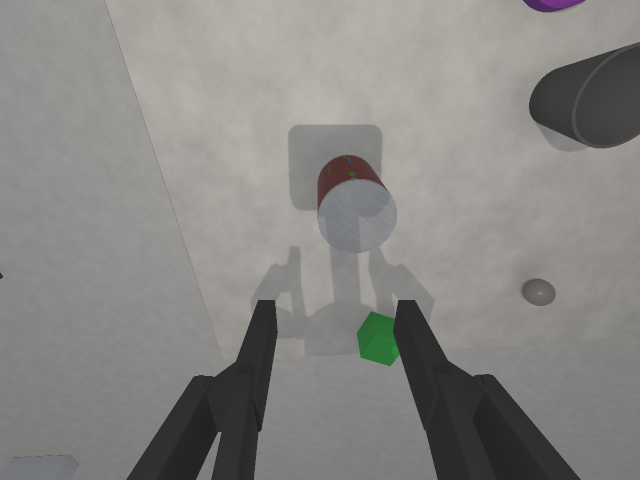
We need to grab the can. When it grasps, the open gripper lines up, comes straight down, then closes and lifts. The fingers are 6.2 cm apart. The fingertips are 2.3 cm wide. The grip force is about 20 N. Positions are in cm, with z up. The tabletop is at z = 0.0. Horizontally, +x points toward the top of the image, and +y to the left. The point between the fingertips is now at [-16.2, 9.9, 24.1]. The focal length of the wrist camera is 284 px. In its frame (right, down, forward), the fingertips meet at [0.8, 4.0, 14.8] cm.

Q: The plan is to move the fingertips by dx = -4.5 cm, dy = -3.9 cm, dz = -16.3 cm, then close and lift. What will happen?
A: A finger catches its edge, and pushes it aside.

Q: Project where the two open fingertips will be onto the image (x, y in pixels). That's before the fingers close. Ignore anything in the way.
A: [333, 243] and [389, 243]

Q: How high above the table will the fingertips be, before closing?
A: 7.8 cm

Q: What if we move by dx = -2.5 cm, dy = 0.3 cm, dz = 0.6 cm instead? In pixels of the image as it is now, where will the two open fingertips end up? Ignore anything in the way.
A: [272, 359] and [385, 359]

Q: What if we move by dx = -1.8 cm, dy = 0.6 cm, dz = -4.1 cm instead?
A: [277, 294] and [368, 293]
